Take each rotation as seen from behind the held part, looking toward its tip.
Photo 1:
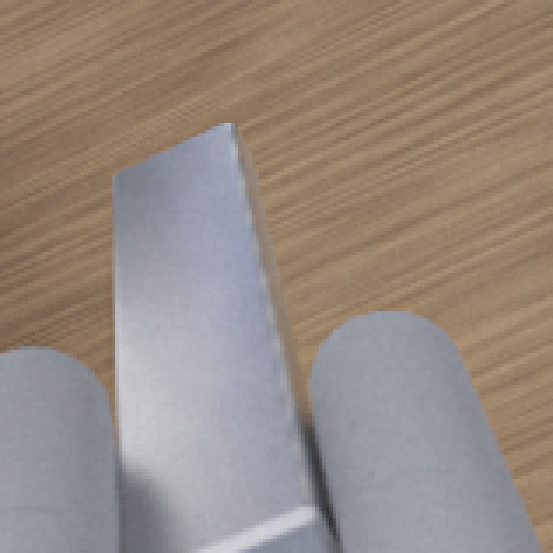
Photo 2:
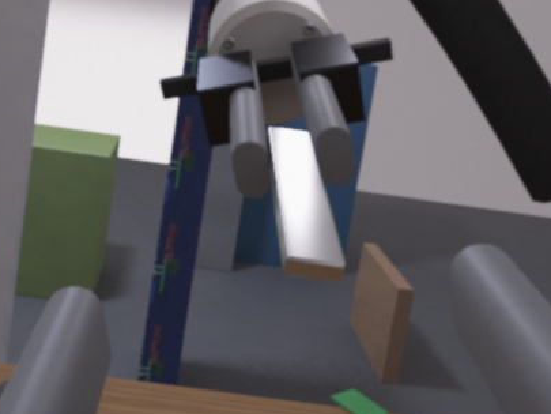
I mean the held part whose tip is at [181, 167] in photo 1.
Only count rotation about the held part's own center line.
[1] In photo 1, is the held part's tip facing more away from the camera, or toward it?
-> Away
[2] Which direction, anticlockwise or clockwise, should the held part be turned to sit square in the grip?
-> Clockwise
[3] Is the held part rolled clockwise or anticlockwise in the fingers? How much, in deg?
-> Anticlockwise, 20 degrees
